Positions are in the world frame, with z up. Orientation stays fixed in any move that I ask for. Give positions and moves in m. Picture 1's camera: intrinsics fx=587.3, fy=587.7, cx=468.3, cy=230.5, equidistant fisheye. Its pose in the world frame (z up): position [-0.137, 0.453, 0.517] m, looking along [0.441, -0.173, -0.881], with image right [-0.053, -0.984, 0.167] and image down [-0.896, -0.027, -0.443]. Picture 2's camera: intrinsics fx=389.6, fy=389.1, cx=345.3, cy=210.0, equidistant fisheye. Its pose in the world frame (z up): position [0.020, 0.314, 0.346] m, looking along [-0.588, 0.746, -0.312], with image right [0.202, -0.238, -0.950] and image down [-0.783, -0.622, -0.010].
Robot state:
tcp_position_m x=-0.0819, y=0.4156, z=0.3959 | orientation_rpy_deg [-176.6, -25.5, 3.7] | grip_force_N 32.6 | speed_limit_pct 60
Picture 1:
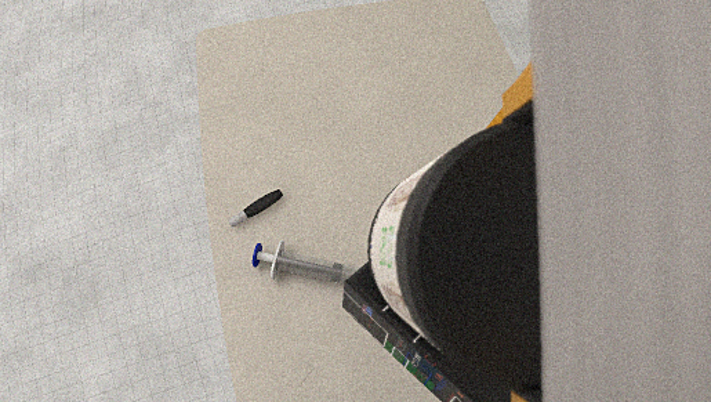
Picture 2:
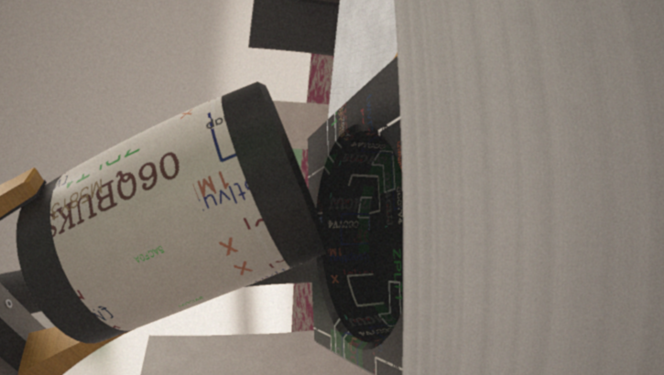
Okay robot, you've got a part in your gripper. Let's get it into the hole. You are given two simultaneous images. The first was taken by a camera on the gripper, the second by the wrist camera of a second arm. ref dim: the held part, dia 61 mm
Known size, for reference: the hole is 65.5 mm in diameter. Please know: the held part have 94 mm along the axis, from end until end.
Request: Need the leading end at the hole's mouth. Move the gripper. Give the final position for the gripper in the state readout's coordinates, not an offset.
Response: x=-0.0919, y=0.3913, z=0.3811

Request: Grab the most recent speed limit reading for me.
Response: 60%

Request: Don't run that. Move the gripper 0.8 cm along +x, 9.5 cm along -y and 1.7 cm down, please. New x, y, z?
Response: x=-0.0739, y=0.3206, z=0.3789
